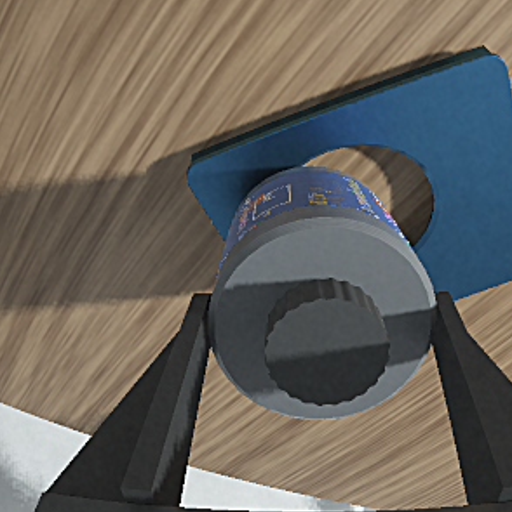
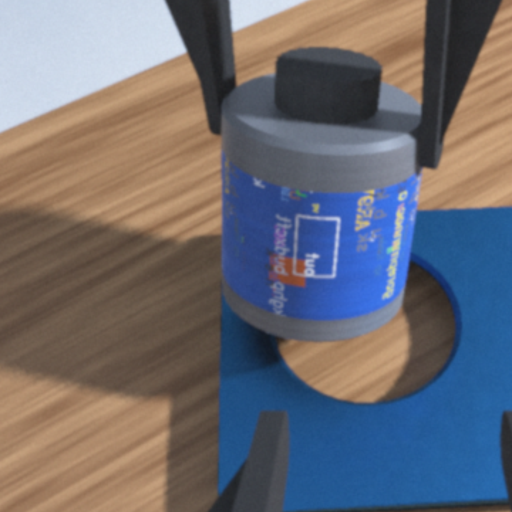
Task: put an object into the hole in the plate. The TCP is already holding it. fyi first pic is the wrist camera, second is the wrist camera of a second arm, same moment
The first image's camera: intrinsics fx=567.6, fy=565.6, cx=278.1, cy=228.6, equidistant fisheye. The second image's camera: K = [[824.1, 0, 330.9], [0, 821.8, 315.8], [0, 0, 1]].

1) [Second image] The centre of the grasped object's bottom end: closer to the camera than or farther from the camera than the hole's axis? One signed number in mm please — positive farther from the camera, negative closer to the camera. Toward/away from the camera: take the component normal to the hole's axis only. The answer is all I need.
3
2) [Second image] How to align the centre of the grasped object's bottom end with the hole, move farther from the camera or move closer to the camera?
Closer
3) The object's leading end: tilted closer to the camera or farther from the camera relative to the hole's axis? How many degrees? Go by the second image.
22.2° closer
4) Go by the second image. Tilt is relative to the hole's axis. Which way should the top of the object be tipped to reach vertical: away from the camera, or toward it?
toward
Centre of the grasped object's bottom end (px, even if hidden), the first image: (311, 246)
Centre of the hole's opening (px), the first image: (355, 218)
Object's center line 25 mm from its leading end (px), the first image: (315, 271)
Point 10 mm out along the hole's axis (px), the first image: (359, 235)
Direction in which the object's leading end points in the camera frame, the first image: [0.00, -0.31, 0.95]
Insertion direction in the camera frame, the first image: [-0.06, -0.64, 0.76]
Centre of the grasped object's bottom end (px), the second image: (312, 291)
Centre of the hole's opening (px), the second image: (364, 318)
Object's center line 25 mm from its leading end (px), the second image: (317, 227)
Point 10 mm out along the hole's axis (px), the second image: (365, 302)
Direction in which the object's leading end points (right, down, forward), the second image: [-0.07, 0.81, 0.58]
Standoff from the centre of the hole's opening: 12 mm
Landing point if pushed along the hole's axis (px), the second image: (313, 309)
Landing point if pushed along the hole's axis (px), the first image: (307, 225)
